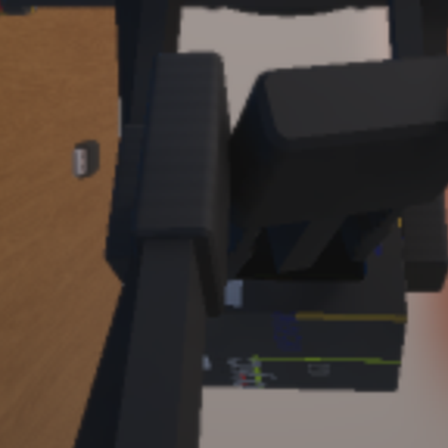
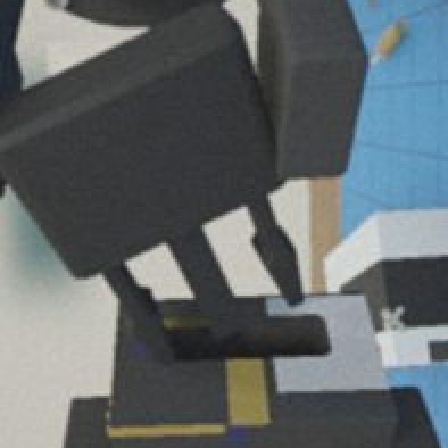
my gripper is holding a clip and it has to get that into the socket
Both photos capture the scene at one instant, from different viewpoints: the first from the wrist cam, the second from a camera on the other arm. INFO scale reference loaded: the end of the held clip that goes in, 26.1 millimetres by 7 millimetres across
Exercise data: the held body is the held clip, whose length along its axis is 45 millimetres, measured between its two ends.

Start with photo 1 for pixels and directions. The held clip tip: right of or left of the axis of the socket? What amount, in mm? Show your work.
Tip at (287, 247), socket at (275, 252)
Gap along the axis ≈ 3.7 mm
Pushed straight in, it lands at (288, 257)
Its miss has a component of 12.2 px right
Scale that way ≈ 6.59 px/mm
Offset = 12.2 / 6.59 = 1.9 mm
Answer: 1.9 mm right
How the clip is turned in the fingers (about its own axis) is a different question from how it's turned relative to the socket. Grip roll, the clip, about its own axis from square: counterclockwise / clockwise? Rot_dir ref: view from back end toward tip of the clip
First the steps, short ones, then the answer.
Across its tip, its midline runs from (281, 224) to (292, 271)
Square in the fingers, that would run from (286, 224) to (287, 271)
So it's rolled about 14° counterclockwise
Answer: counterclockwise
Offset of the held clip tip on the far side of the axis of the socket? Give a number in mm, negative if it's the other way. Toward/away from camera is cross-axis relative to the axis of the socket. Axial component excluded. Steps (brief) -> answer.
Photo 1: tip at (287, 247), socket at (275, 252)
Photo 2: tip at (226, 318), socket at (239, 337)
Let g be the gap along the axis, d the offset away from photo 1's camera, and s the offset to the right in photo 1
s ≈ 1.9 mm
In photo 1 it looks 0.4 mm out along the axis: 0.37 g + 0.93 d - 0.02 s = 0.4
In photo 2 it looks 2.7 mm out along the axis: 0.62 g - 0.77 d - 0.17 s = 2.7
Solving: g = 3.7 mm, d = -1.0 mm
Answer: -1.0
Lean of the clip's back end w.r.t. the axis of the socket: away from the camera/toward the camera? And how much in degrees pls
2° toward
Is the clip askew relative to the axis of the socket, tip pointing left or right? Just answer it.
left
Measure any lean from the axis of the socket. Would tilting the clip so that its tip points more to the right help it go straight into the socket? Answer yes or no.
yes
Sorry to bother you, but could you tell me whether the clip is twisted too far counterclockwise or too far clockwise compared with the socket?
Counterclockwise
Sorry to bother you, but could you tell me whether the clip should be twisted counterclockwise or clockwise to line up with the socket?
Clockwise
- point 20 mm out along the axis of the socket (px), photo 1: (267, 193)
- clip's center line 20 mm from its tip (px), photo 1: (324, 188)
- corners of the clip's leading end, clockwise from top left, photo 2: (150, 335), (288, 271), (306, 301), (161, 368)
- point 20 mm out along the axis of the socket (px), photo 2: (241, 244)
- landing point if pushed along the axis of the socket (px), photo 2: (226, 334)
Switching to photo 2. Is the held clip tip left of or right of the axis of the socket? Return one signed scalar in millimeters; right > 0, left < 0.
-2.0
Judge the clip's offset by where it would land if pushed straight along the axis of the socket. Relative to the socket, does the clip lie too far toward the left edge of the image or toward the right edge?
It lies too far toward the left edge.
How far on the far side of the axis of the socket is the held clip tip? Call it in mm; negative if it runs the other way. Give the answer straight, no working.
0.6
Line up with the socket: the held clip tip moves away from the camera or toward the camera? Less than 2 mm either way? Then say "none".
none
